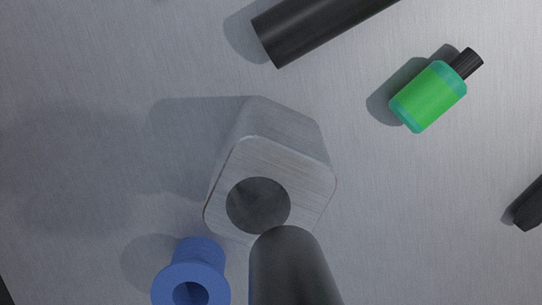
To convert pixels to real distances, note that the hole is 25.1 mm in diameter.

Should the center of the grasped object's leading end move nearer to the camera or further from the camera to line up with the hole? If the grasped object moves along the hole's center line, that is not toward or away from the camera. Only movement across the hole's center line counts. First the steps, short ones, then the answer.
Leading end at (286, 261), hole at (258, 206)
Gap along the axis ≈ 28.2 mm
Pushed straight in, it lands at (283, 218)
Its miss has a component of 12.9 px further from the camera
Scale that way ≈ 2.3 px/mm
Offset = 12.9 / 2.3 = 5.6 mm
So: Nearer
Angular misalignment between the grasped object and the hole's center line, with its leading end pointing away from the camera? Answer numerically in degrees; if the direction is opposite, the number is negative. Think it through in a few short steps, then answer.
Leading end at (286, 261)
20 mm back along its center line: (291, 288)
If it were straight, that would be at (288, 301)
The difference has a component of 12.0 px nearer to the camera
At about 2.85 px/mm, that's 12.0 / 2.85 = 4.2 mm
Its rear end leans asin(4.2 / 20) = 12° that way, so its leading end points further from the camera
So: 12
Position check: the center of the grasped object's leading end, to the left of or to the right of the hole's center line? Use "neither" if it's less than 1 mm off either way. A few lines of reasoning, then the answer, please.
Leading end at (286, 261), hole at (258, 206)
Gap along the axis ≈ 28.2 mm
Pushed straight in, it lands at (283, 218)
Its miss has a component of 24.8 px to the right
Scale that way ≈ 2.59 px/mm
Offset = 24.8 / 2.59 = 9.6 mm
So: Right
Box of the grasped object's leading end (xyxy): [248, 225, 323, 296]
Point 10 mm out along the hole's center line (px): (257, 219)
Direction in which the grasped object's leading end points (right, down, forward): [-0.04, -0.15, 0.99]
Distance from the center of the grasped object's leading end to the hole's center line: 11.1 mm
